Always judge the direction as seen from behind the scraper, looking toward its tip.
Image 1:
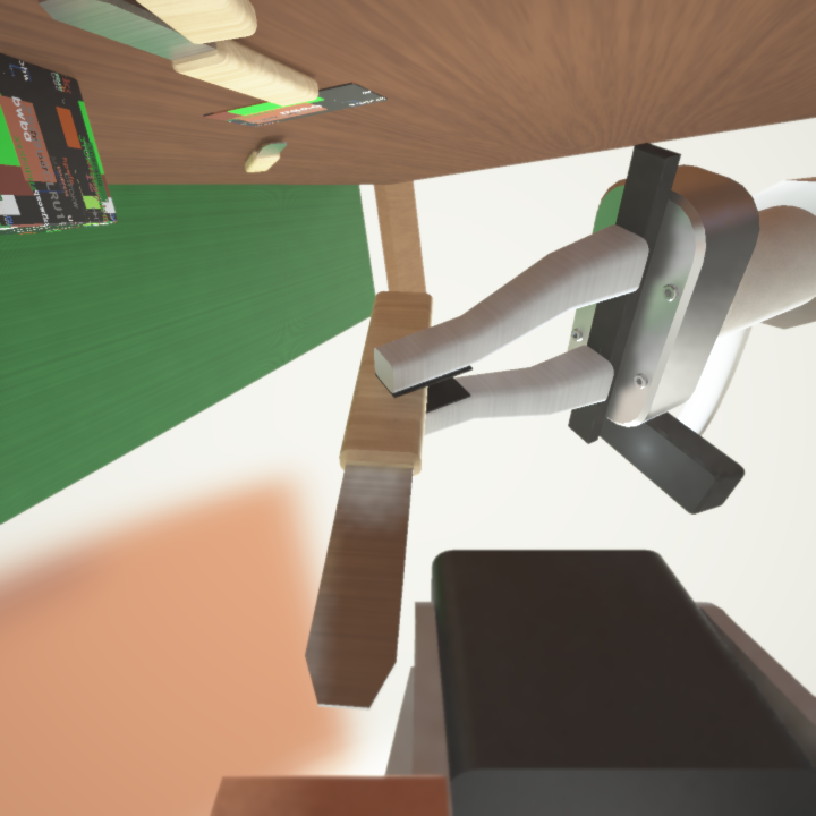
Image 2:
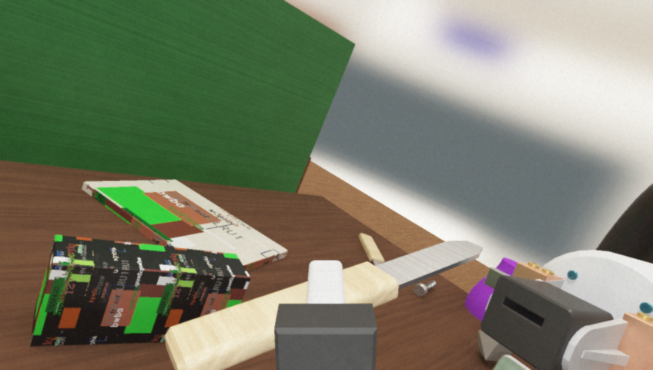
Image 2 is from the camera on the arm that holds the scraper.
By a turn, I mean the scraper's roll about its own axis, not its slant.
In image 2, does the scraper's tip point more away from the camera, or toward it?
away
